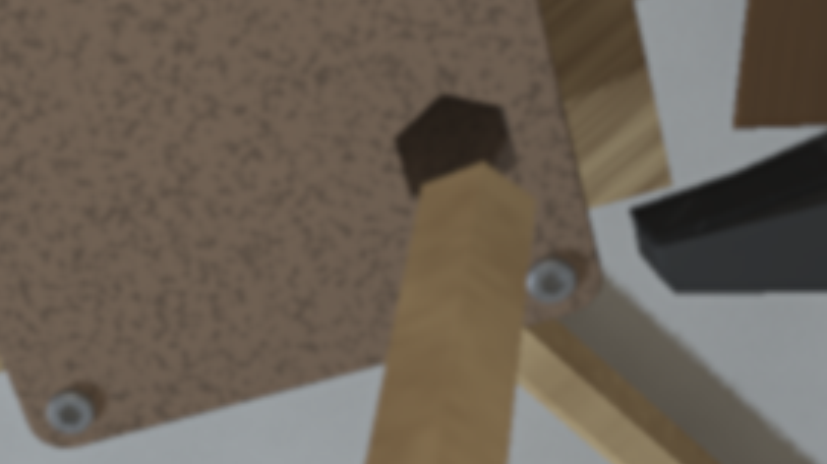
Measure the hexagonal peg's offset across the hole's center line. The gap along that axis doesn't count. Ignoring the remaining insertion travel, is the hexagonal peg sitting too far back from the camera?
No.

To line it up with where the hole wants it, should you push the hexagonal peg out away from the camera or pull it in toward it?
Push out

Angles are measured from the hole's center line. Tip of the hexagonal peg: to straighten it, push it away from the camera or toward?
Toward

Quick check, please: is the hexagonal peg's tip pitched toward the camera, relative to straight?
No

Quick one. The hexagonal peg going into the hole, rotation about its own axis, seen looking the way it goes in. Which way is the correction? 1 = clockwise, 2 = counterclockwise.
2

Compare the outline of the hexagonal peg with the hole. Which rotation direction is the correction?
Counterclockwise

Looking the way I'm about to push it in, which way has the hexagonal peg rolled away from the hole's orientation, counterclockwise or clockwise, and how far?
Clockwise, 20°.

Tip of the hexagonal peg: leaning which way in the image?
Right
